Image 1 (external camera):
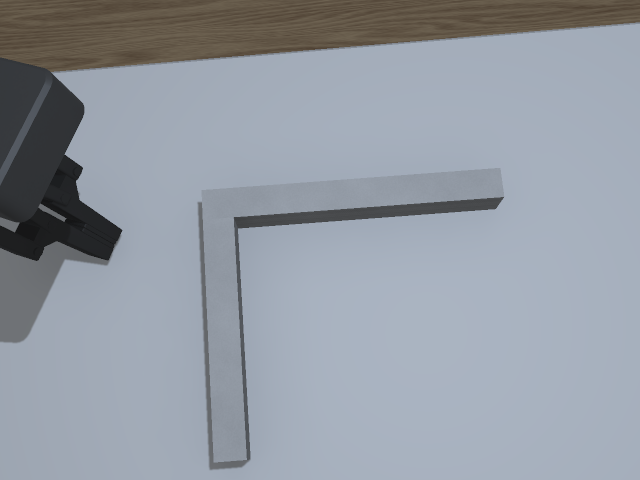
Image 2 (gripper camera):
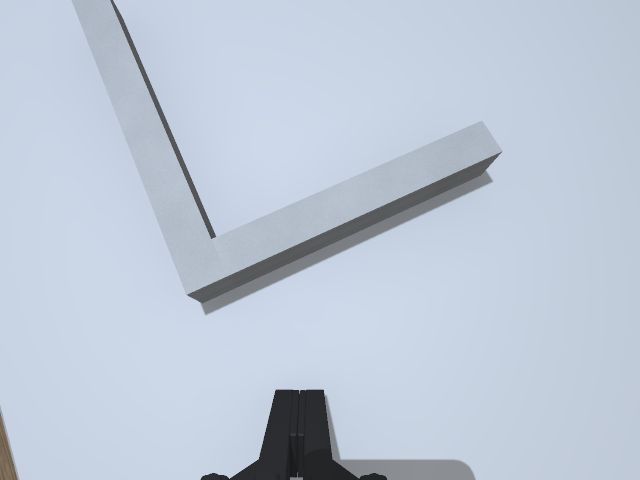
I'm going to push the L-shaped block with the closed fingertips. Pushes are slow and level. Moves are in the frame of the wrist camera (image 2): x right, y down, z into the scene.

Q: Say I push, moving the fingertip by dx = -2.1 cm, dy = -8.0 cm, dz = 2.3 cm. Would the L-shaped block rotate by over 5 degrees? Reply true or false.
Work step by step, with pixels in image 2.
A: The push goes from [299, 409] to [254, 208].
In image 2, it goes mostly up.
The center of mass is at [238, 162]. Projected to the push's height, it's at [240, 168].
The push's line passes through the center of mass.
Pushing up, through the center of mass, slides it with almost no turn.
Answer: false
